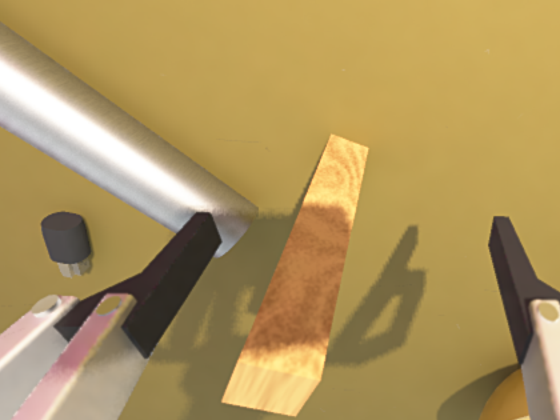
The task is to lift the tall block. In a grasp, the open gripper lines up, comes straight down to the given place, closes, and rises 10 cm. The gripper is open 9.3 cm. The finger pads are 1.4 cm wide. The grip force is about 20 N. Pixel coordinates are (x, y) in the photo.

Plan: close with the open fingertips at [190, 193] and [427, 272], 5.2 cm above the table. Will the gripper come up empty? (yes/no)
no
